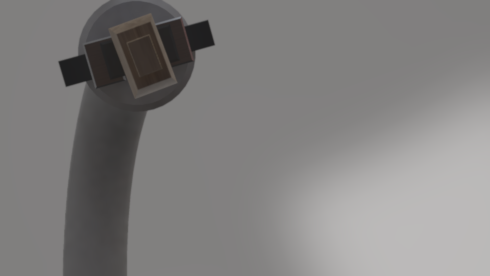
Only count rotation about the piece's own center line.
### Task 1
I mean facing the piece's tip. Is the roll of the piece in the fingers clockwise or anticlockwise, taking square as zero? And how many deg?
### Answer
anticlockwise, 5°
